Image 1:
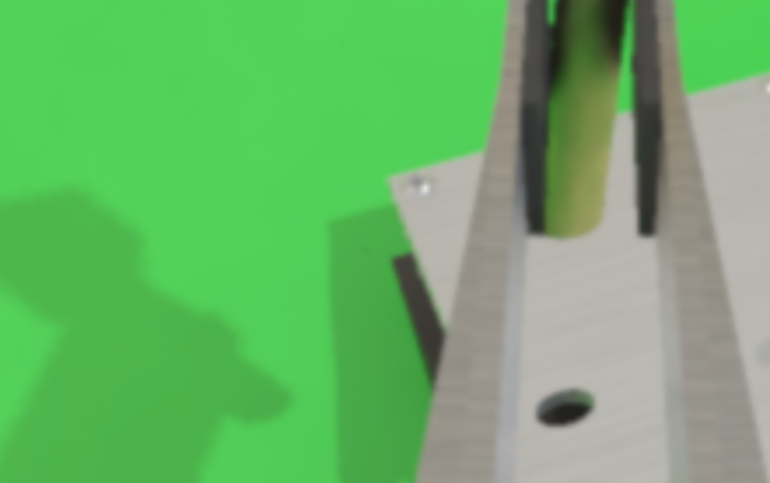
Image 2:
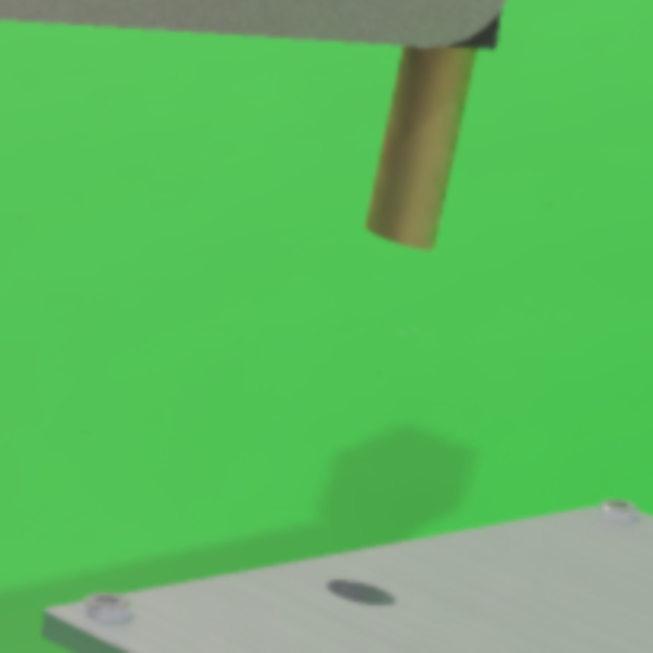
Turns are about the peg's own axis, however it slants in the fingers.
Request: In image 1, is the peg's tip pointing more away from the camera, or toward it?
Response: Away

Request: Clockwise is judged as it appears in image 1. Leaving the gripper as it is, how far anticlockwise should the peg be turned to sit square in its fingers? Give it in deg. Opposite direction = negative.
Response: -25
